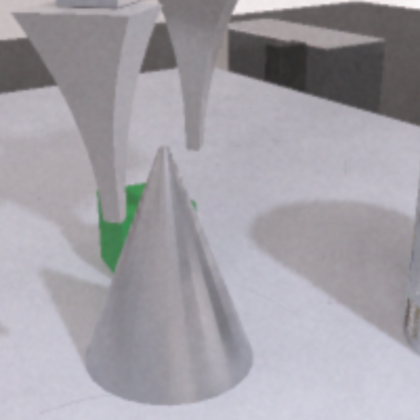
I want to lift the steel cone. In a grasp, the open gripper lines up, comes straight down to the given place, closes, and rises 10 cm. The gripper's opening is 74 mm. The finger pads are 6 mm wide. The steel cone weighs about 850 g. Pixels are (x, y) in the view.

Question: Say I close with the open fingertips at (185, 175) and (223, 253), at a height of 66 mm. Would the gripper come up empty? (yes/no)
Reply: yes
